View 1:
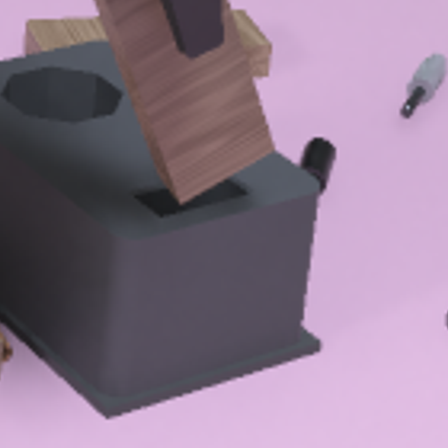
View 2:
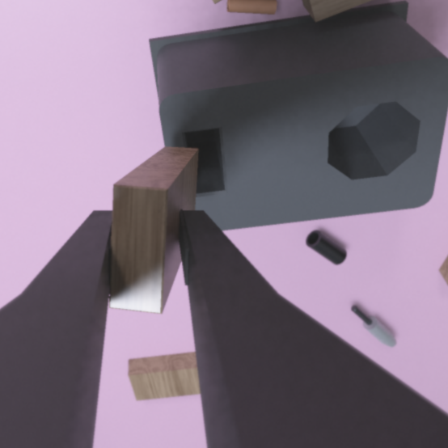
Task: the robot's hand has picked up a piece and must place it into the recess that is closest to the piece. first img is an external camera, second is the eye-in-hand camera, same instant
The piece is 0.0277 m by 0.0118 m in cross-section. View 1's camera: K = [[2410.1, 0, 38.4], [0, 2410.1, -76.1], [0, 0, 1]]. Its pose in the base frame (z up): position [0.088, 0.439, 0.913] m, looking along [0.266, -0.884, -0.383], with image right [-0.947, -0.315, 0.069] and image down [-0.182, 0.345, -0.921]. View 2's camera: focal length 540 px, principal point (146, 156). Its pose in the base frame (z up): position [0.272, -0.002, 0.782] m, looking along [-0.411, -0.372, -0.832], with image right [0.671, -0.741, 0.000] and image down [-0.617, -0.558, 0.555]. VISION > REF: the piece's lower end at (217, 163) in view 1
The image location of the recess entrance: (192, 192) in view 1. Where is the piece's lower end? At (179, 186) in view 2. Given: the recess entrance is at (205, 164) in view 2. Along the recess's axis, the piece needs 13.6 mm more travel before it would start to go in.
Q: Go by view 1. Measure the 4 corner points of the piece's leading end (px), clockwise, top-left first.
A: (161, 176), (252, 124), (273, 150), (181, 203)
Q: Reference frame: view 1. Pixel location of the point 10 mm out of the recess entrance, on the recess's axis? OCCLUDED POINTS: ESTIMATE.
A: (196, 157)
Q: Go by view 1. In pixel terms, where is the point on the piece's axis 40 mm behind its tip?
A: (180, 57)
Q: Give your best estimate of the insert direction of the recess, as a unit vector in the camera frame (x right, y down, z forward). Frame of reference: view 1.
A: [-0.07, 0.92, 0.38]
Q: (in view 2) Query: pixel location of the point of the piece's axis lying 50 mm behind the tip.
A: (157, 220)
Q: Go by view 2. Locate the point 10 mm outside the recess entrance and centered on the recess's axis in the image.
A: (208, 179)
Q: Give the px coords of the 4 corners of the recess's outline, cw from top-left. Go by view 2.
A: (184, 134), (219, 129), (225, 191), (193, 195)
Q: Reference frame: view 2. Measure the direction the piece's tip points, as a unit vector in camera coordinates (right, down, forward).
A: [0.18, -0.12, 0.98]
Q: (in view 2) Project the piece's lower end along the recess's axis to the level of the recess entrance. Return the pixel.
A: (177, 164)
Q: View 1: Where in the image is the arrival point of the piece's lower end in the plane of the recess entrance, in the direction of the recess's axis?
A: (211, 211)
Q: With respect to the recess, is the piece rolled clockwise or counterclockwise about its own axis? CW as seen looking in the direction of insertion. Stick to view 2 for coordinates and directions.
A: Clockwise
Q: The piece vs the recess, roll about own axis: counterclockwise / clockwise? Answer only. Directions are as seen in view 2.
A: Clockwise
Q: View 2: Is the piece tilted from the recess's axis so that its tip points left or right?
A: Right
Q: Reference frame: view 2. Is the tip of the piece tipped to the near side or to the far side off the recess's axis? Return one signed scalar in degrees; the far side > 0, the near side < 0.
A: 28
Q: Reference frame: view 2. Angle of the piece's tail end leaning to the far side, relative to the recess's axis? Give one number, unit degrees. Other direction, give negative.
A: -28
